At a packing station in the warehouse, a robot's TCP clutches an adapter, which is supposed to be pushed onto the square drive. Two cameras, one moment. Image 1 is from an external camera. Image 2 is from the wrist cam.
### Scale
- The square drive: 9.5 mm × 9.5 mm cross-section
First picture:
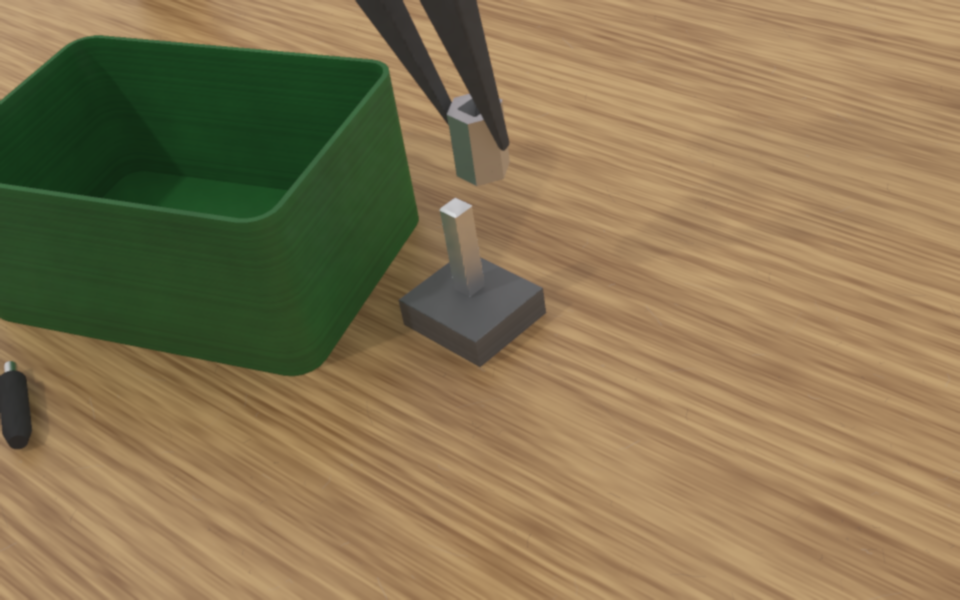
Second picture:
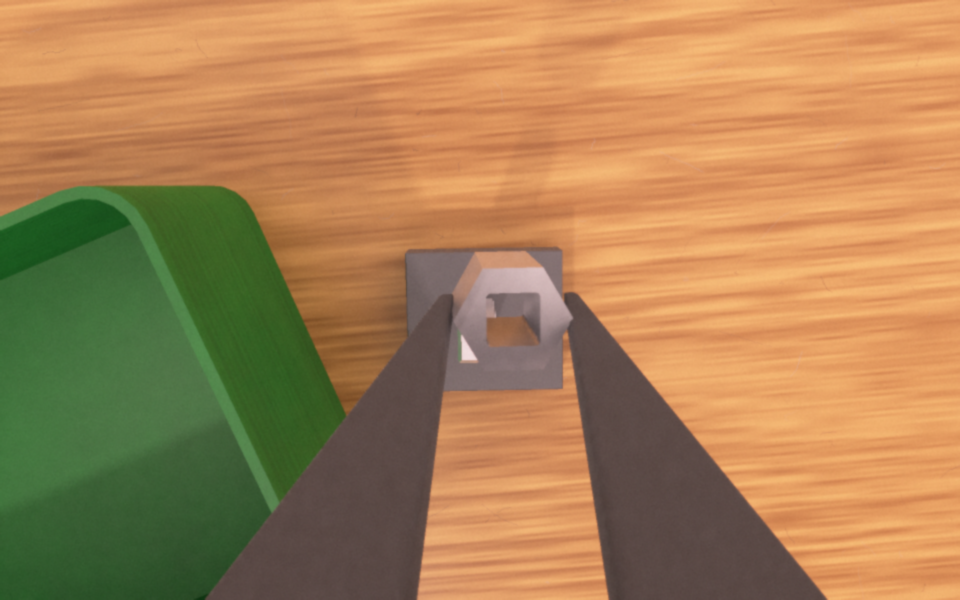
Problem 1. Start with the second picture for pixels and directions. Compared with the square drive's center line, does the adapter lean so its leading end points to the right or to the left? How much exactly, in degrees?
2 degrees left
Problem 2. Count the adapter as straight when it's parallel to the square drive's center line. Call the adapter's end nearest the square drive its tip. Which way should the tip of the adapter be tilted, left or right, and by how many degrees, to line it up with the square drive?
Right, 2 degrees
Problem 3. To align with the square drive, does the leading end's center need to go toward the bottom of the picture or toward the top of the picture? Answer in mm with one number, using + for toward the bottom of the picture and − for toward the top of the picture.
13.2
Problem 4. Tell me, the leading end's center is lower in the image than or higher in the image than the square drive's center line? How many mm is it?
13.2 mm higher
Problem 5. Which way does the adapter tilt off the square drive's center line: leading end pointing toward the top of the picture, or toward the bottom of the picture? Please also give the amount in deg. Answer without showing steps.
1 degree up
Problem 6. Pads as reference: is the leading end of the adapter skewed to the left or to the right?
Left
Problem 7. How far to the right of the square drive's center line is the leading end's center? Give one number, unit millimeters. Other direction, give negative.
4.8
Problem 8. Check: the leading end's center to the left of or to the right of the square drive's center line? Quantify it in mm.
4.8 mm right
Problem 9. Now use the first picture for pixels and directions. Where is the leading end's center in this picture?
[483, 169]
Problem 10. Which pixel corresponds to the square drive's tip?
[455, 205]
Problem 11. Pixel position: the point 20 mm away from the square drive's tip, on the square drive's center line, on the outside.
[447, 164]
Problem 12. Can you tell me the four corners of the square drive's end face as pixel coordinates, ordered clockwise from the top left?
[441, 207], [455, 197], [469, 204], [455, 214]
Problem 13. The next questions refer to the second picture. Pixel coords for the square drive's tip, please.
[478, 343]
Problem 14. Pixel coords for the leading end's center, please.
[500, 294]
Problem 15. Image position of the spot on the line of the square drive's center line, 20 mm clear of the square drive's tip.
[478, 362]
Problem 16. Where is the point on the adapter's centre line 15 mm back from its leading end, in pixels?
[506, 306]
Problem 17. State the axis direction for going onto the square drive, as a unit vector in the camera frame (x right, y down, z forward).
[-0.01, -0.14, 0.99]
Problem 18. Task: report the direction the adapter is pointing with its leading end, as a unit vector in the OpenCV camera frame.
[-0.05, -0.16, 0.99]
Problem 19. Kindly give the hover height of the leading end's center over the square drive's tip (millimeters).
11.5
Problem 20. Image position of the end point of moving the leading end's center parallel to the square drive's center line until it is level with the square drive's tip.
[498, 288]
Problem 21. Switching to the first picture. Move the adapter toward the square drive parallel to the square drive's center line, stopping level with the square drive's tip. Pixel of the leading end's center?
[487, 193]
